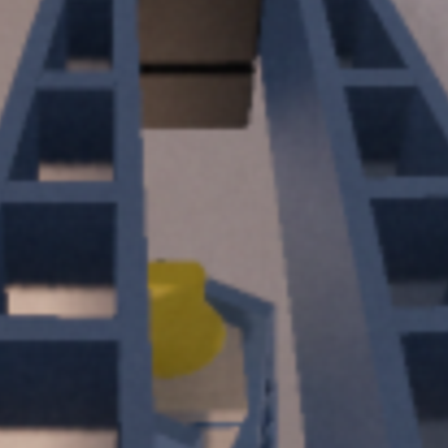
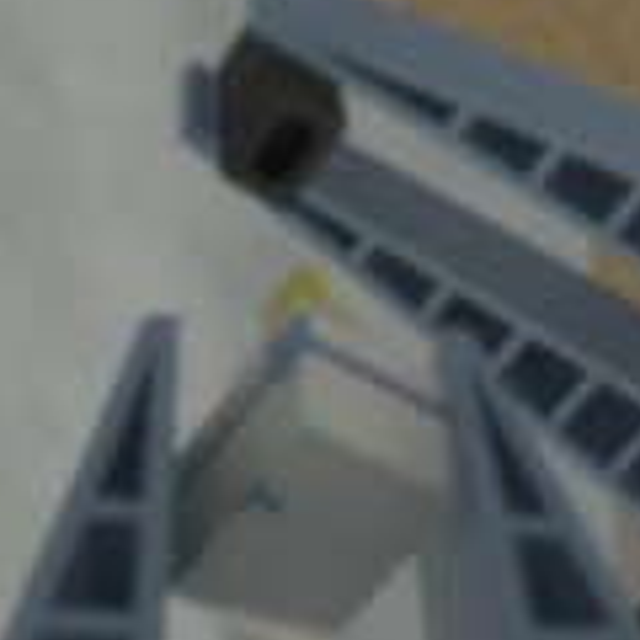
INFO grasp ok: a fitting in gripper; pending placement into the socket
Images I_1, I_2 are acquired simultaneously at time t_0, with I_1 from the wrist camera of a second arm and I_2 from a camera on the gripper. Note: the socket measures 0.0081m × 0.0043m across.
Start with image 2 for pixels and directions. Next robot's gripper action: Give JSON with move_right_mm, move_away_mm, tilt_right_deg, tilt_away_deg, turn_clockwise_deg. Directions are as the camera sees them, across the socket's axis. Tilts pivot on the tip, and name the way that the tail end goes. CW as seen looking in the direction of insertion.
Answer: {"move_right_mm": 0.0, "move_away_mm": -0.1, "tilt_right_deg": 0, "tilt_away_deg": 0, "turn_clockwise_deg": 0}
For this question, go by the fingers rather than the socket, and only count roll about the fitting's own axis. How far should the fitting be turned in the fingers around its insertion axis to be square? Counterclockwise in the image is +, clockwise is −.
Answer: 29°
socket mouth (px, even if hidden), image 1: (185, 101)
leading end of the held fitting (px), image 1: (173, 272)
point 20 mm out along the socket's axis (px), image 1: (176, 226)
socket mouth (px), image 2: (283, 151)
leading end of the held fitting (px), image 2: (294, 298)
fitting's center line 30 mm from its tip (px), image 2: (309, 522)
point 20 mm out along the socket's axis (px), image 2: (290, 248)
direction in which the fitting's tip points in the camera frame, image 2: [0.05, -0.59, 0.80]
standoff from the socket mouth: 29 mm
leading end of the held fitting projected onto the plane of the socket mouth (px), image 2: (283, 152)
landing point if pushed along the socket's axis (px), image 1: (186, 101)
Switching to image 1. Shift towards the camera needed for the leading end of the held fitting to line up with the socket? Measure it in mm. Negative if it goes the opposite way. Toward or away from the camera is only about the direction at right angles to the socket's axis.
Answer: 0
